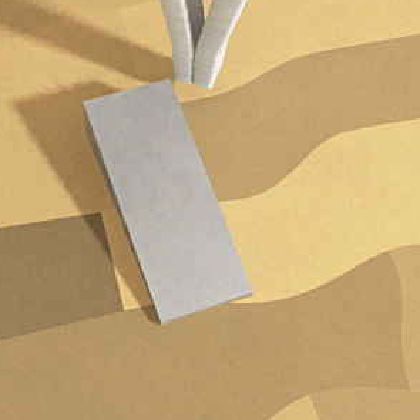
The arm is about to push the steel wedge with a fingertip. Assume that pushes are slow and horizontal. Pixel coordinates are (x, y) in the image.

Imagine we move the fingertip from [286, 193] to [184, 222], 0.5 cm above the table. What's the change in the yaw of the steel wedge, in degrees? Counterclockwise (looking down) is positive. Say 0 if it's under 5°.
-27
